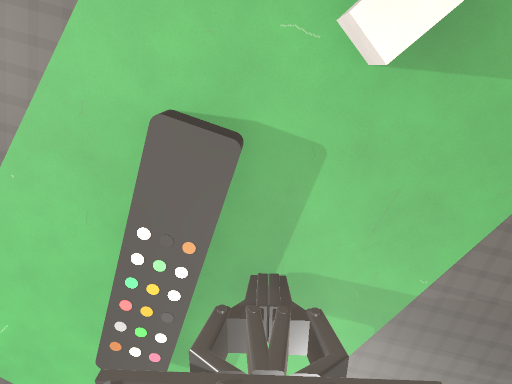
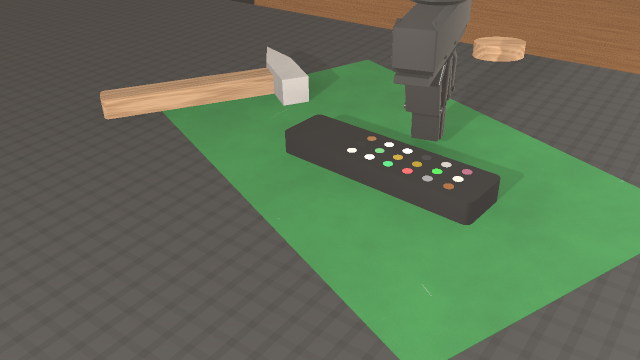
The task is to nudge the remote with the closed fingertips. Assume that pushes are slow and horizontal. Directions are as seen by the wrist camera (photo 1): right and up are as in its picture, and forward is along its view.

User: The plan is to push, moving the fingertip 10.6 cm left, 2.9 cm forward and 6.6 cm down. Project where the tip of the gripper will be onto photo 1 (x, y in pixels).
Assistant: (106, 377)

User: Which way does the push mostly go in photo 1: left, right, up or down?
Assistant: left

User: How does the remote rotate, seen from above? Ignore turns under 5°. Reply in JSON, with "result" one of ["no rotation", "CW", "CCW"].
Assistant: {"result": "CW"}
